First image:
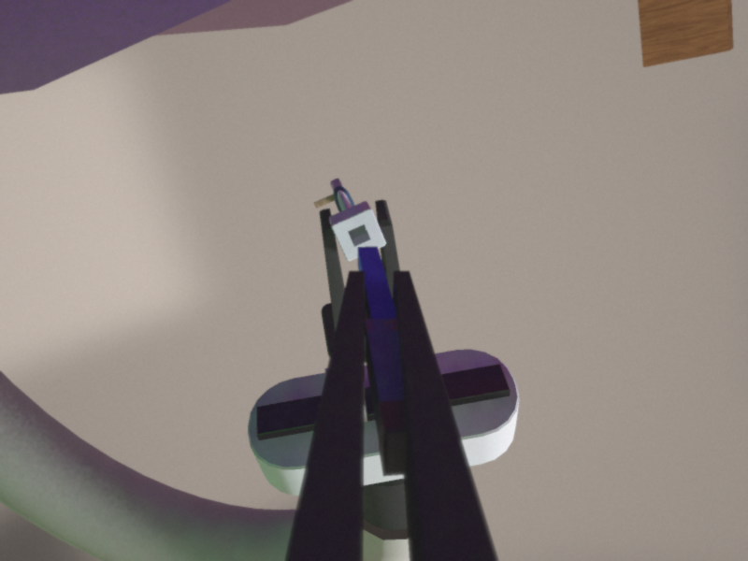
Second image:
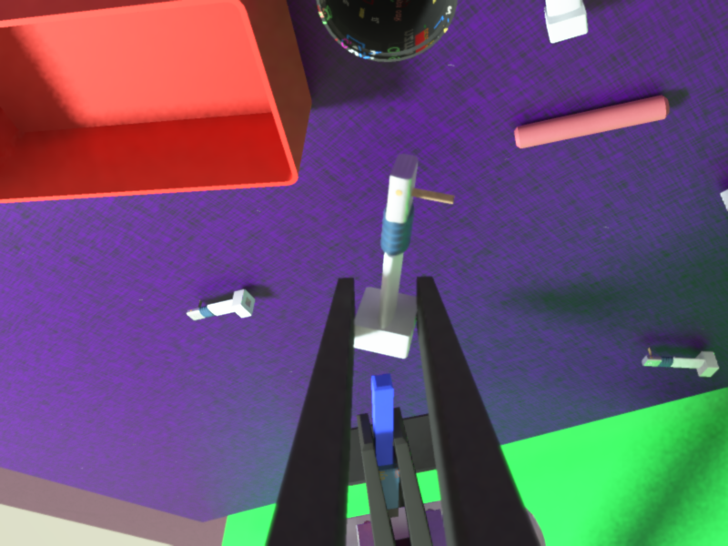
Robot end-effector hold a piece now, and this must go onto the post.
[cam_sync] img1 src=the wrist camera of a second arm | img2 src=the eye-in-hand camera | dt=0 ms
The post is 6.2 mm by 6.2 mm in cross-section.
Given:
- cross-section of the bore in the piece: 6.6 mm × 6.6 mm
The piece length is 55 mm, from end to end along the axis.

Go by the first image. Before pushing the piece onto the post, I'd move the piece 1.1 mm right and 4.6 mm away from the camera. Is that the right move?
Not yet. That move goes the wrong way. Swing the piece's back end 5 degrees right, pivoting on its leading end. Roll it 22 degrees counterclockwise, as seen from its back end. Move the piece 1.1 mm right and 4.6 mm towards the camera. Then push it straight on.
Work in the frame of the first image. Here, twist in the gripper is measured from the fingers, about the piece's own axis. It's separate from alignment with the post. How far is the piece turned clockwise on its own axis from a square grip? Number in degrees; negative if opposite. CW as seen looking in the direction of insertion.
+14
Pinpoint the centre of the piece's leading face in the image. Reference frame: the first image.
(359, 235)
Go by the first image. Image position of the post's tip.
(367, 254)
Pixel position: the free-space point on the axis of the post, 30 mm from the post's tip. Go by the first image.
(359, 222)
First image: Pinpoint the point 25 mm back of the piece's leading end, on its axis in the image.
(348, 212)
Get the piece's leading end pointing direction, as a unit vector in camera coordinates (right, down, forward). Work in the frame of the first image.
[0.19, 0.43, -0.88]
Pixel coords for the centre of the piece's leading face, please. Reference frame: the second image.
(384, 332)
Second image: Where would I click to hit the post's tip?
(382, 380)
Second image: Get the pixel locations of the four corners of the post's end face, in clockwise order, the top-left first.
(374, 375), (388, 373), (390, 385), (376, 387)
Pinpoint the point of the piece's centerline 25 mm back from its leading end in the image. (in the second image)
(392, 267)
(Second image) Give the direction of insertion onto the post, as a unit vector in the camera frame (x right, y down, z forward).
[0.03, 0.73, 0.69]
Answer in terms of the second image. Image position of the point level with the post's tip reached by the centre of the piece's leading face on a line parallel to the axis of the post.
(385, 392)
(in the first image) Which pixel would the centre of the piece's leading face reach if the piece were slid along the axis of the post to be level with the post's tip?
(366, 268)
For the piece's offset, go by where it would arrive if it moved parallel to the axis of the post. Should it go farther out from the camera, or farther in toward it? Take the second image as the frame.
Farther out from the camera, 4.7 mm.
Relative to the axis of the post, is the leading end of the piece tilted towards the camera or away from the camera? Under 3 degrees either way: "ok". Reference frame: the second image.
ok
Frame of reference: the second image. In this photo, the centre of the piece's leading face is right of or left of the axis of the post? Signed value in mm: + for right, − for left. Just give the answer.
+0.9
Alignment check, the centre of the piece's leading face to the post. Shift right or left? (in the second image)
Left
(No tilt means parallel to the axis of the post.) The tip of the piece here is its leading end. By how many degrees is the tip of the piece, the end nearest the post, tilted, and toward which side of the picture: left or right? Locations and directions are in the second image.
5° to the left
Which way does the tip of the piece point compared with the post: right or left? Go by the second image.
Left
